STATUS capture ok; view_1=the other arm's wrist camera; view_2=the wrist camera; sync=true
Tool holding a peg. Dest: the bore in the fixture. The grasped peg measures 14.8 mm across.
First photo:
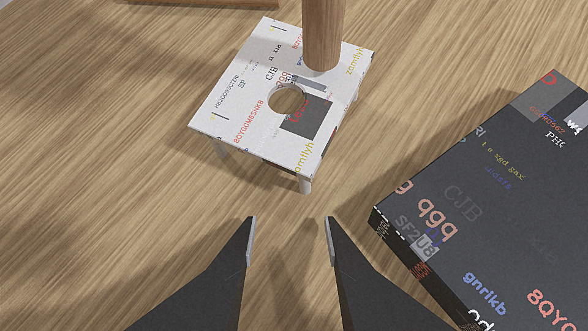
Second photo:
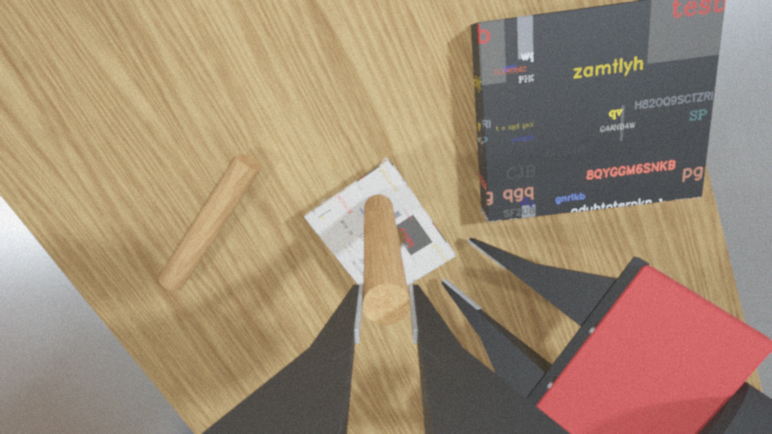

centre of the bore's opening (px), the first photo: (285, 97)
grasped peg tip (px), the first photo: (321, 56)
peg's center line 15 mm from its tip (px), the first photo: (322, 29)
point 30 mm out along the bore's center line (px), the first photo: (279, 43)
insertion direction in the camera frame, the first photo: [0.06, 0.44, 0.89]
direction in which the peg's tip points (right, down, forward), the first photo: [0.04, 0.41, 0.91]
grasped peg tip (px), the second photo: (378, 208)
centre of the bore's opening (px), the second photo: (390, 240)
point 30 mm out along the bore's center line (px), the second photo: (390, 265)
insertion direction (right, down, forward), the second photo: [0.00, -0.34, 0.94]
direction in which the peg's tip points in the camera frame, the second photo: [-0.04, -0.35, 0.94]
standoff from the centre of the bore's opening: 6 mm
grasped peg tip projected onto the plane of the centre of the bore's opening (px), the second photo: (378, 204)
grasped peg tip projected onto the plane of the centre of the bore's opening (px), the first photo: (321, 66)
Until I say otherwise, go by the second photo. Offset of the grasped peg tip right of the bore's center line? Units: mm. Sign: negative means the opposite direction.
-6
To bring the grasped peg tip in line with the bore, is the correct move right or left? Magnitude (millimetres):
6 mm right
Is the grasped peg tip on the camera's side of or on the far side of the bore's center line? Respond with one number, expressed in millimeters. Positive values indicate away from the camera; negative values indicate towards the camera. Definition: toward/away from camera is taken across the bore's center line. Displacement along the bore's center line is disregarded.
-20
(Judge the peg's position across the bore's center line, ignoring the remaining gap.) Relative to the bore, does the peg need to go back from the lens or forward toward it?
Back from the lens, 20 mm.
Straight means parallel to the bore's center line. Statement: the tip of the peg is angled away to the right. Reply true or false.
false
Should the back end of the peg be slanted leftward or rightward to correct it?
It should be slanted leftward.
